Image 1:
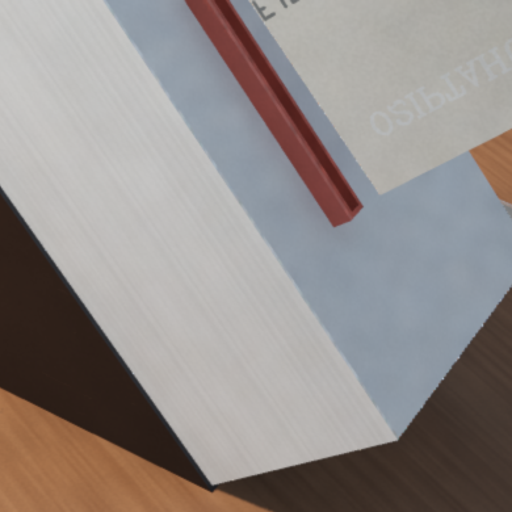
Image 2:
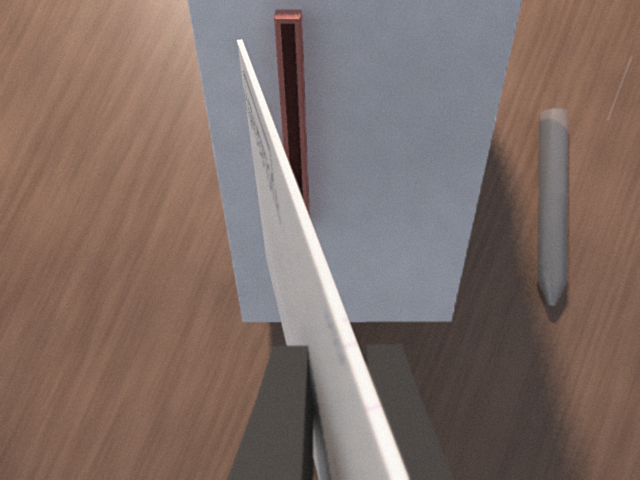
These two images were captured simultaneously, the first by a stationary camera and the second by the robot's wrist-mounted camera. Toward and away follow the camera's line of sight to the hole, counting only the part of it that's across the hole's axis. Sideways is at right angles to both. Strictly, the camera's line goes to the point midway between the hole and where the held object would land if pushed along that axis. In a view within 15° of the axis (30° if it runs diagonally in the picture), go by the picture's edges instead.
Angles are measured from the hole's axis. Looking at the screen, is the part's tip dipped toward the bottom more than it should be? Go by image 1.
Yes
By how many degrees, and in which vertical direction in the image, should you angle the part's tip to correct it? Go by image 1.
4° up
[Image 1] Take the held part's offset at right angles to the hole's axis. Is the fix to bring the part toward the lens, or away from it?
Away from the lens, 8 mm.
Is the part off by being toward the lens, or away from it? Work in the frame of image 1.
Toward the lens, 8 mm.
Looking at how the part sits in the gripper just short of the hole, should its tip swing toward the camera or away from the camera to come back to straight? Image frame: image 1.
Its tip should swing 14° away from the camera.
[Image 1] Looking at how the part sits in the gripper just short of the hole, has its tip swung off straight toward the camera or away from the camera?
Its tip has swung 14° toward the camera.
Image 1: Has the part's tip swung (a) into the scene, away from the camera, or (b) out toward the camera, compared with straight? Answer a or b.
b
